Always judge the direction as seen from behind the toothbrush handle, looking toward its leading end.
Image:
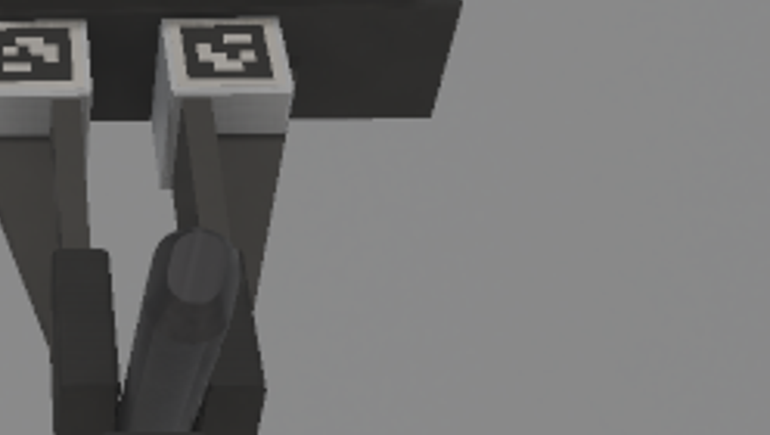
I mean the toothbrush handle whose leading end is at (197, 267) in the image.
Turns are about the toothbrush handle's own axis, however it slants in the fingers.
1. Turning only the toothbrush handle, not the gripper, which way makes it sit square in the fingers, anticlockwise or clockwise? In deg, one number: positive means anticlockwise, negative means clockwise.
-16
